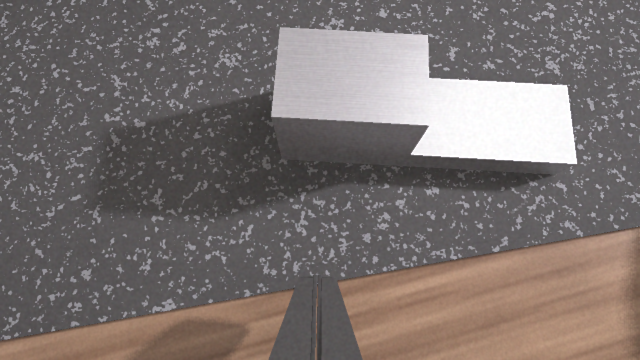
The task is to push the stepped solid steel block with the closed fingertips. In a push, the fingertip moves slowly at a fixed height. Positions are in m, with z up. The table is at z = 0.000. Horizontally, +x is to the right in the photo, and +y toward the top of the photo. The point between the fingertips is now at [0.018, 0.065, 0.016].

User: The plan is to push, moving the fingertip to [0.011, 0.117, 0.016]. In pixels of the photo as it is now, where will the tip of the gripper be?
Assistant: [295, 125]

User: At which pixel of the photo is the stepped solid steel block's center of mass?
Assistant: [390, 110]

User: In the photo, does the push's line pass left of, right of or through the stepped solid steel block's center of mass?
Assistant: Left of it

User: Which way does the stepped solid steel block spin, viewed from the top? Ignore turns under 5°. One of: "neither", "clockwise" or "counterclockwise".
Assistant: clockwise
